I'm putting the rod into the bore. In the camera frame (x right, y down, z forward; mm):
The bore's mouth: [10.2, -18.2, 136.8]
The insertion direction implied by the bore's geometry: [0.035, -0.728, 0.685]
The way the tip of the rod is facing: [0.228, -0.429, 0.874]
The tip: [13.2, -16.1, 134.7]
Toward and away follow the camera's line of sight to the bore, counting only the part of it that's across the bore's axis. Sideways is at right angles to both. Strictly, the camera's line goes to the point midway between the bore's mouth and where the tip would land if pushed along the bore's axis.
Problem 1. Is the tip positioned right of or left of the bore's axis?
right

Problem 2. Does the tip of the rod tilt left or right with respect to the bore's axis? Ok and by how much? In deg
right, 9 degrees

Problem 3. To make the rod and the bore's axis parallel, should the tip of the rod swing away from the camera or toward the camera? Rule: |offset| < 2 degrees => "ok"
toward
